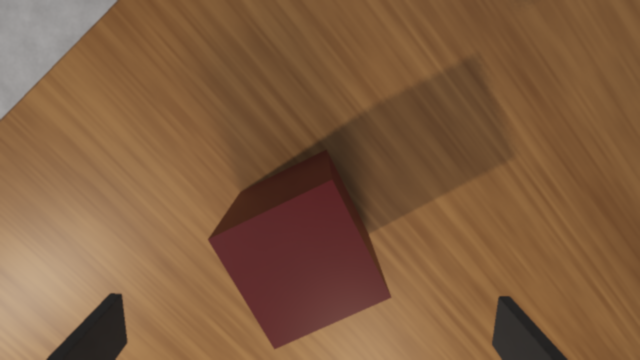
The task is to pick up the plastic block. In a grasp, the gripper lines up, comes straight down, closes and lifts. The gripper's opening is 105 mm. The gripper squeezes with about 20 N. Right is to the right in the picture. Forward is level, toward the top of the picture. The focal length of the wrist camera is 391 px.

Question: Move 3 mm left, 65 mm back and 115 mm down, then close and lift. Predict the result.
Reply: It slips out of the fingers as they lift.

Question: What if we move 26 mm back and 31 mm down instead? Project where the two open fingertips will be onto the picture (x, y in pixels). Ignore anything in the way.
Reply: [172, 330] and [450, 332]

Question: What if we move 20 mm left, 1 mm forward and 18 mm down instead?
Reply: [91, 284] and [410, 286]

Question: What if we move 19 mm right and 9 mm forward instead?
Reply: [190, 287] and [562, 290]
